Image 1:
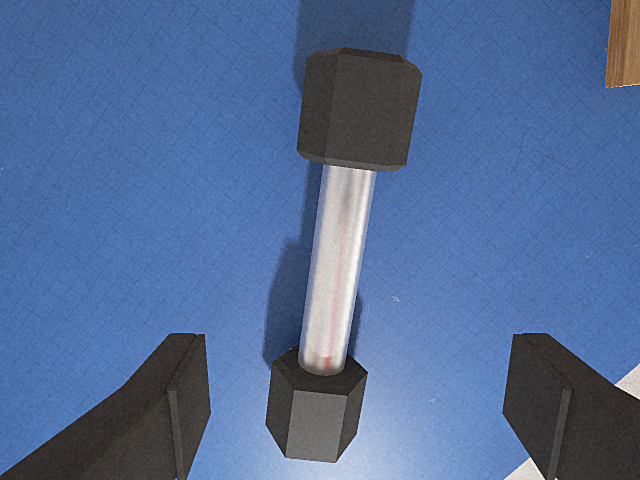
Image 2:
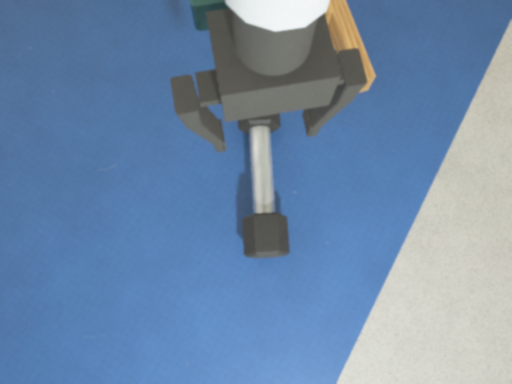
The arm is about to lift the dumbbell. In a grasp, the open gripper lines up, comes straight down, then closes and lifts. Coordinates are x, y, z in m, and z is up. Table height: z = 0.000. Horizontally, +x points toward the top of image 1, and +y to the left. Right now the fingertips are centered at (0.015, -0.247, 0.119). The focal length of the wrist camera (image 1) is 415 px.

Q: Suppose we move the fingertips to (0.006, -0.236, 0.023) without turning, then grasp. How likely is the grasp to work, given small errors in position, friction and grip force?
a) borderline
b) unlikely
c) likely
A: a

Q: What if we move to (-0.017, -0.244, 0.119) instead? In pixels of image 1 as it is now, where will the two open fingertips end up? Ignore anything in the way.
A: (207, 478) and (483, 477)

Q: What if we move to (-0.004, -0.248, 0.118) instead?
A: (221, 434) and (501, 434)

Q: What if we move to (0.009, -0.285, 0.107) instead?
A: (360, 363) and (621, 363)

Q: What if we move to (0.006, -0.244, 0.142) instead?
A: (167, 476) and (537, 475)

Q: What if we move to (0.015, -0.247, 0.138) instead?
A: (185, 427) and (547, 427)

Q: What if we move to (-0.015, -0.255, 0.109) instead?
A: (253, 443) and (507, 442)

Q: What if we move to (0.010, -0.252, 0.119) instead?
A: (232, 391) and (526, 390)
